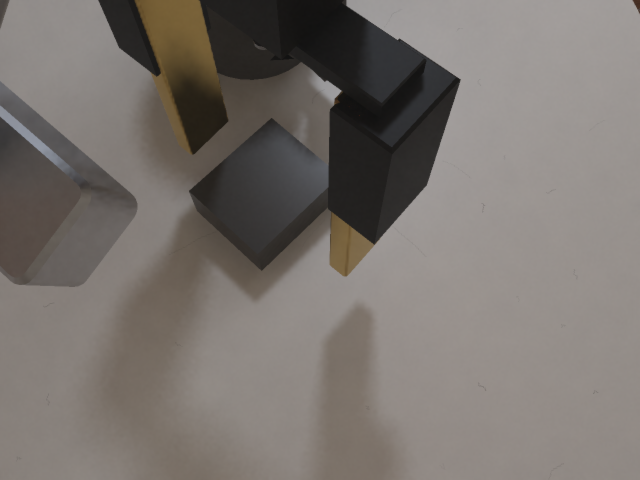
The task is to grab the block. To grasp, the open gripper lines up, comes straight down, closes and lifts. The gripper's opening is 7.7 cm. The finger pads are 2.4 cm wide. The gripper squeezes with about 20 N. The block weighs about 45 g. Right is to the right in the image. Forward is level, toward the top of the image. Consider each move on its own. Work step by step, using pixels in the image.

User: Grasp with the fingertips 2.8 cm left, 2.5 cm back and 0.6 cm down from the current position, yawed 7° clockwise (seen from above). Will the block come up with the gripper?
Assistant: Open fingertips: (154, 190) and (271, 314)
Their height above the table: 2.7 cm
Way in: clear.
Between the pads: nothing. They close 0.5 cm short of it.
Answer: No.

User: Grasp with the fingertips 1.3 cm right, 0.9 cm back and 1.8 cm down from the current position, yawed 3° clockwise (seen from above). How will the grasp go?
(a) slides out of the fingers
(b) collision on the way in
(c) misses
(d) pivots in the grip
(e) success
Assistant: Open fingertips: (248, 172) and (372, 281)
Their height above the table: 1.5 cm
Way in: a finger hits the block at (262, 148).
Answer: b

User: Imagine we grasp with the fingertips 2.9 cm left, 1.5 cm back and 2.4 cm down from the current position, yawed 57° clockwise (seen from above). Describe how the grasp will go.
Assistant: Open fingertips: (199, 324) and (230, 167)
Their height above the table: 0.9 cm
Way in: a finger hits the block at (252, 154).
Answer: A finger hits the block on the way in.
